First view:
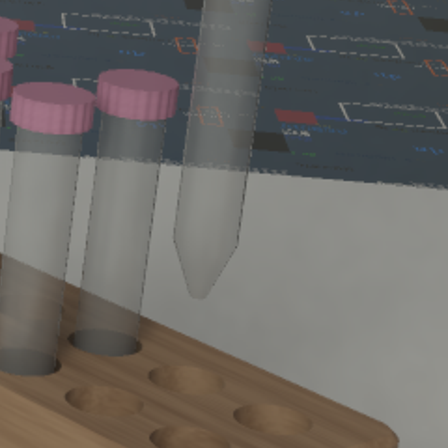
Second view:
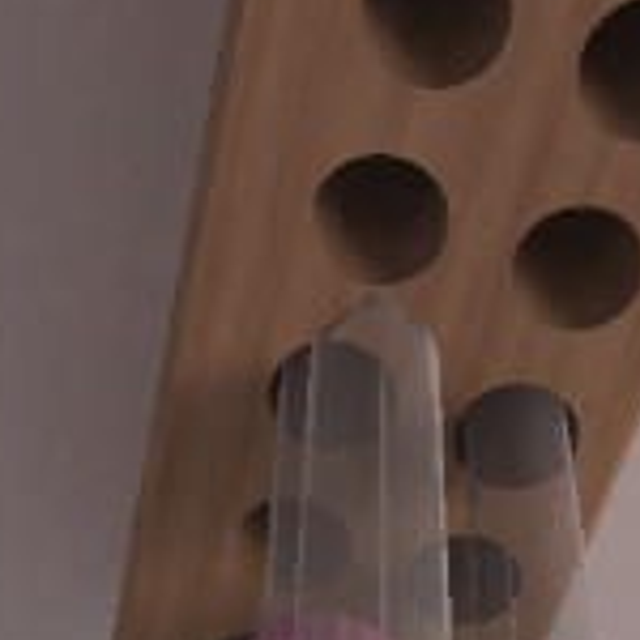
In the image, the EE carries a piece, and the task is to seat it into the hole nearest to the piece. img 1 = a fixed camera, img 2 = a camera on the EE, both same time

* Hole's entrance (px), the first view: [186, 379]
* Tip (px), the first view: [197, 296]
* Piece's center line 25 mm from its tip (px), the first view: [213, 179]
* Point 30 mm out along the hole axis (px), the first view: [206, 242]
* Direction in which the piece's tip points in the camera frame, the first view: [-0.08, 0.91, 0.40]
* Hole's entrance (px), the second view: [380, 221]
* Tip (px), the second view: [374, 306]
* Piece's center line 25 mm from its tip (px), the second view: [373, 439]
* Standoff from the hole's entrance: 18.1 mm
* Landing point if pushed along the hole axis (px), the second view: [374, 225]
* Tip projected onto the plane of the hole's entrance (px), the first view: [186, 378]

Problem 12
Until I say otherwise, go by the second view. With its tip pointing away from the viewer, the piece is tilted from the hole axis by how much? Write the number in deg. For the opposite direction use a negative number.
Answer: 0

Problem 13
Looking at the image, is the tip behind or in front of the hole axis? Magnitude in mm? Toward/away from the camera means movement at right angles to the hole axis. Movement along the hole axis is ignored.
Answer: 0.5 mm behind

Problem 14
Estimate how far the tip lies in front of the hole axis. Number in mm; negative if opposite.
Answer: -0.5
